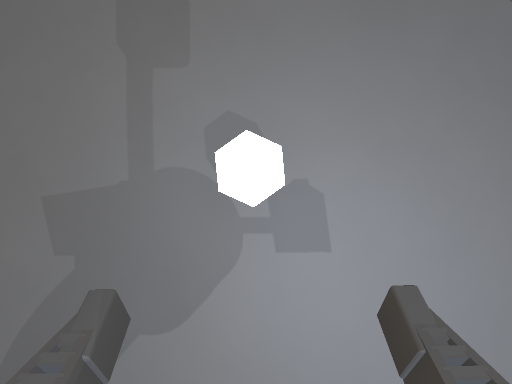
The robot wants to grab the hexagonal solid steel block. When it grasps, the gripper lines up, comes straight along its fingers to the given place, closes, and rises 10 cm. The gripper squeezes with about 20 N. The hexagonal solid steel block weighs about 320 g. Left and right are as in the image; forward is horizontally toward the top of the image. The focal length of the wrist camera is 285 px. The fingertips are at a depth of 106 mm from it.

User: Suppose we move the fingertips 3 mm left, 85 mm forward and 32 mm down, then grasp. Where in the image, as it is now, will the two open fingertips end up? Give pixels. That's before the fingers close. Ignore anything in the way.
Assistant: (144, 96) and (349, 94)

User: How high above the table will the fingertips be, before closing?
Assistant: 48 mm

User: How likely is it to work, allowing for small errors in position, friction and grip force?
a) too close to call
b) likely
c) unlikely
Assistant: c

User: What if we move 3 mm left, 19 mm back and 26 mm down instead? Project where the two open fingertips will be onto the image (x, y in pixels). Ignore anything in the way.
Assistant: (144, 320) and (350, 317)

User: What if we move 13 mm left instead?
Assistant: (90, 305) and (348, 301)
